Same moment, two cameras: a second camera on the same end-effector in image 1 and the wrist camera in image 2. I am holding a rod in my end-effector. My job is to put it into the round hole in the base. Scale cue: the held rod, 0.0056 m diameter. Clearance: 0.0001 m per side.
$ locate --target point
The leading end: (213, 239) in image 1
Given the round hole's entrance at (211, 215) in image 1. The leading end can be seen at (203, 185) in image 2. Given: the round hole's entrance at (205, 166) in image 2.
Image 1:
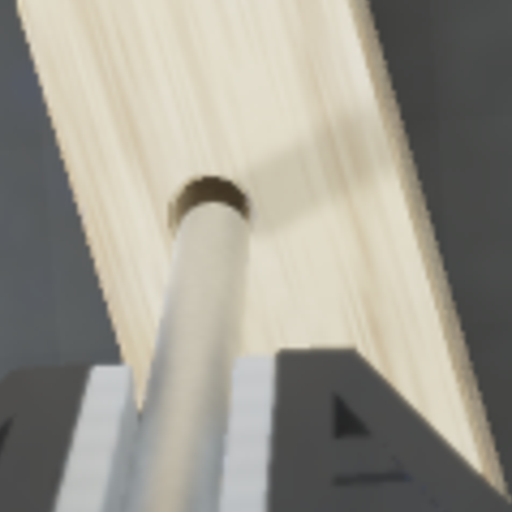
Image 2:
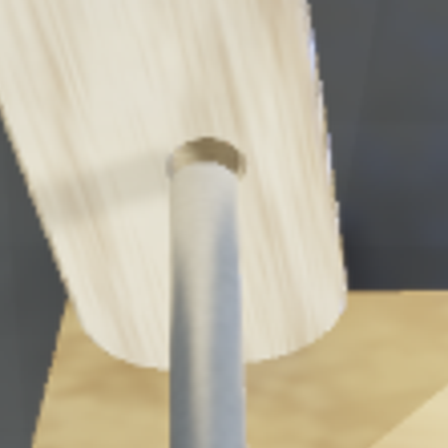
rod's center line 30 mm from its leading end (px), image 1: (188, 416)
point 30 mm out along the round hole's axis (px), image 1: (174, 381)
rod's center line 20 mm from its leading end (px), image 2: (207, 386)
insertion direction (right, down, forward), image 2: [0.00, -0.76, 0.65]
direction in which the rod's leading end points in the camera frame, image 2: [0.02, -0.76, 0.64]
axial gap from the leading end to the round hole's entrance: 3.0 mm
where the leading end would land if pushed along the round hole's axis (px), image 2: (202, 159)
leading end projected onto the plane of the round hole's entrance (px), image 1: (216, 225)

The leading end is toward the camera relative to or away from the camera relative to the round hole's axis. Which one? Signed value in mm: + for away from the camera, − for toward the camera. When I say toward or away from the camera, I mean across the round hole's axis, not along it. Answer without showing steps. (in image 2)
-0.9

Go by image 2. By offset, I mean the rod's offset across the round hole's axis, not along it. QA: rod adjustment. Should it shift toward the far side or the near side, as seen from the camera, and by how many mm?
Far side, 0.9 mm
